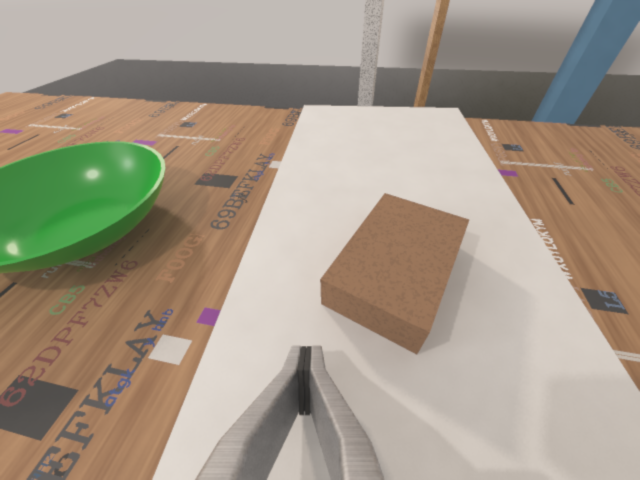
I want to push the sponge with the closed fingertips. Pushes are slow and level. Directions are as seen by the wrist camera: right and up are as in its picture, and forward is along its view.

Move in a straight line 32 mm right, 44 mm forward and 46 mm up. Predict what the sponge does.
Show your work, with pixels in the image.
The push goes from [306, 365] to [357, 268].
In the image, it goes mostly up.
The center of mass is at [398, 260].
The push's line passes left of the center of mass.
Pushing up, left of the center of mass, turns it clockwise.
Answer: It slides, and turns clockwise by about 20° (seen from above).
